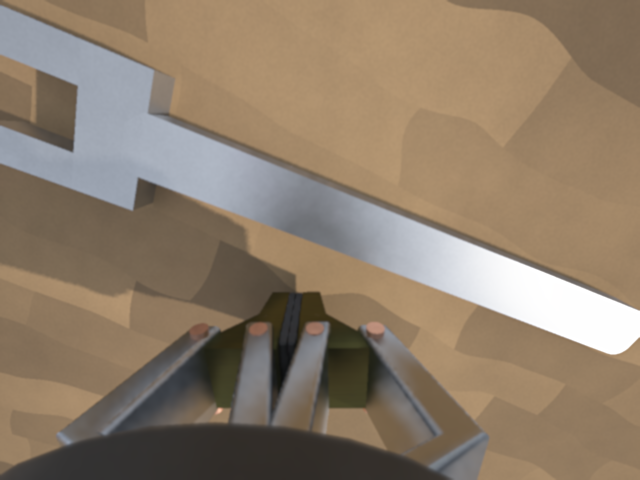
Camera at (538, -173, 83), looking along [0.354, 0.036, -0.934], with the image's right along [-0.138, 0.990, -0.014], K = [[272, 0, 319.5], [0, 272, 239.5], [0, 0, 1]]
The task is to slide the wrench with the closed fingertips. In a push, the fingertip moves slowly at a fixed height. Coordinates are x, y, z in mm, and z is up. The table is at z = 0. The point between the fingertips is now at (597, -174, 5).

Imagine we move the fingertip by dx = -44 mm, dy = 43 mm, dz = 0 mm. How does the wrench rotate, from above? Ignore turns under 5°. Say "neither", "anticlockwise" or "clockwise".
anticlockwise

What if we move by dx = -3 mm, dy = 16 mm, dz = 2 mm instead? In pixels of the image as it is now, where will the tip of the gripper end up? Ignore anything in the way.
(345, 320)
